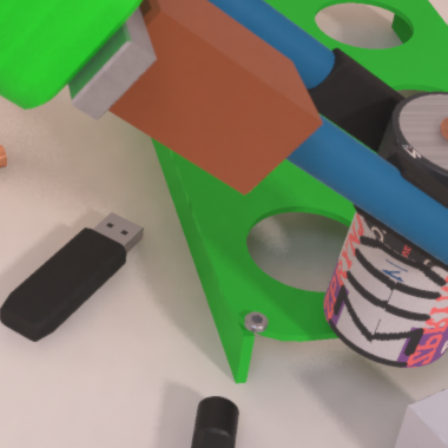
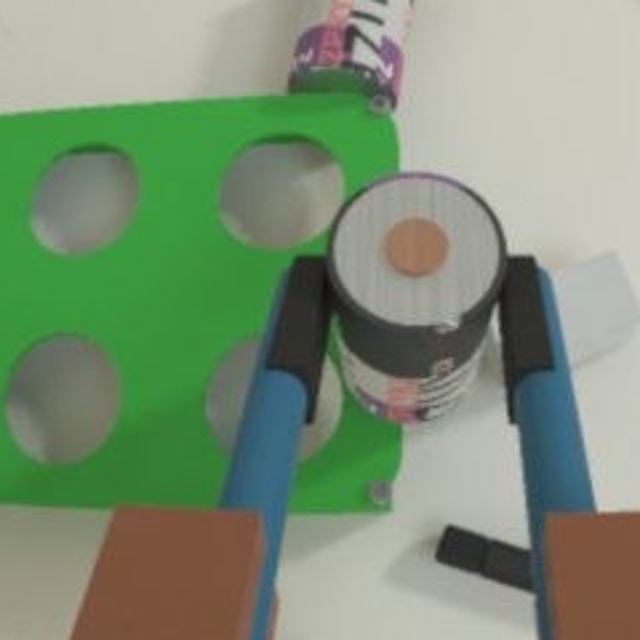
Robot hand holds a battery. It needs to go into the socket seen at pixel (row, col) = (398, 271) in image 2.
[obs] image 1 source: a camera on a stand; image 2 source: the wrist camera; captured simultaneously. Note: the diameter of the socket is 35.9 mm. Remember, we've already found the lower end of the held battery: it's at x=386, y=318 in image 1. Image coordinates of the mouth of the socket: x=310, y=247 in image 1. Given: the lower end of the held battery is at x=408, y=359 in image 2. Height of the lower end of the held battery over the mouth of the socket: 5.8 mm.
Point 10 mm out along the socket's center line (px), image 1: x=315, y=220
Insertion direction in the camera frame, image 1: [-0.04, 0.79, 0.61]
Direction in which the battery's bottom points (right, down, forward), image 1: [-0.12, 0.76, 0.64]
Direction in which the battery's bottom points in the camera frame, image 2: [-0.05, 0.42, 0.90]
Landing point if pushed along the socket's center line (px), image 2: x=409, y=364
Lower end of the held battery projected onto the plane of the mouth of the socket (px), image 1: x=382, y=334
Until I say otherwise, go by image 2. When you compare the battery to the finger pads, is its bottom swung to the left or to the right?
Left
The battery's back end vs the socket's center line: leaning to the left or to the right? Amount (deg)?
3° right
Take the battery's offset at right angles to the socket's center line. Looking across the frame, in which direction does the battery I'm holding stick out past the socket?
To the right.
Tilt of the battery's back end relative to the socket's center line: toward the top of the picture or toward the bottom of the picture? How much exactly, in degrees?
4° up
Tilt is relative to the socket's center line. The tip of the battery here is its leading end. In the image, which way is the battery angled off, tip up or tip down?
Tip down
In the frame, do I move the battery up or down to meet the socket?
down
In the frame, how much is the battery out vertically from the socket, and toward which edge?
9.2 mm, toward the top edge
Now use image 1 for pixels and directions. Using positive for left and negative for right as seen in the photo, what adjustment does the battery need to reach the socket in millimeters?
+23.8 mm
